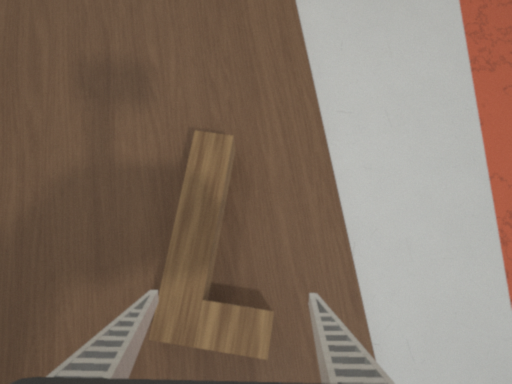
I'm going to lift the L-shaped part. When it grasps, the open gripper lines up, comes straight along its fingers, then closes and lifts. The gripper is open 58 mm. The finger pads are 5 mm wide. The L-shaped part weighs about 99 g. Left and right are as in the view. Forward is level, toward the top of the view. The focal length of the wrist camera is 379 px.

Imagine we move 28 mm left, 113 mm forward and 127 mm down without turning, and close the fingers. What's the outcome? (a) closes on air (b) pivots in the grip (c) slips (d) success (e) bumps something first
d

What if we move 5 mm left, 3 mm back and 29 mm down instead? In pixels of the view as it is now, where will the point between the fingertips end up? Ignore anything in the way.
(226, 304)

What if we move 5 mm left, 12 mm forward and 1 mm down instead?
(222, 266)

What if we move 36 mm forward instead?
(234, 207)

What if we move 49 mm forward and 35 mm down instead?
(239, 199)
